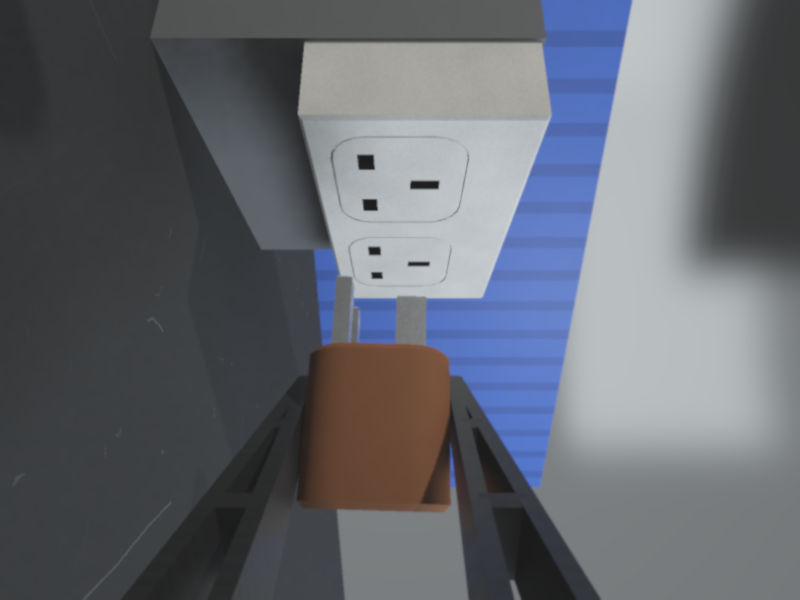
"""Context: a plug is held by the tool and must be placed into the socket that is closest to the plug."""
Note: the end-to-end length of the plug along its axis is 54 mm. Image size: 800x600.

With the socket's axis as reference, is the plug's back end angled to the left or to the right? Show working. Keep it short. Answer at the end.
Tip at [384, 296]
50 mm back along its center line: [376, 490]
If it were straight, that would be at [381, 490]
The difference has a component of 5.7 px to the left
At about 4.18 px/mm, that's 5.7 / 4.18 = 1.4 mm
Its back end leans asin(1.4 / 50) = 2° that way, so its tip points to the right
Answer: Left
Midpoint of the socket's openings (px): [399, 184]
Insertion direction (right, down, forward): [0.00, -0.93, 0.38]
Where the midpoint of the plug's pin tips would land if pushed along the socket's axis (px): [385, 185]
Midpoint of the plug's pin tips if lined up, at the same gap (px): [399, 296]
